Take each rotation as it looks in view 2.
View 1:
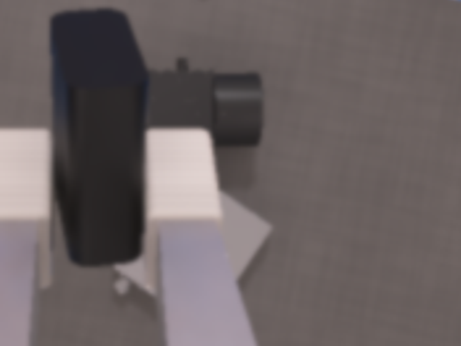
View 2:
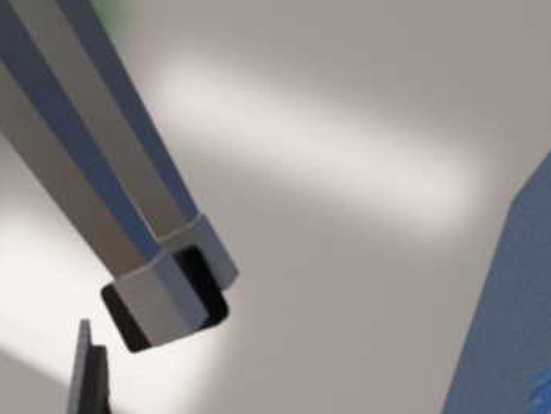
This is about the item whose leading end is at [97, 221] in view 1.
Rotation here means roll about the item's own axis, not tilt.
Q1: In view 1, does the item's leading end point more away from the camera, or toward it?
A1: Away
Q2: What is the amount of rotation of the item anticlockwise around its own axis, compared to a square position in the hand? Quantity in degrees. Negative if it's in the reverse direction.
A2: -9
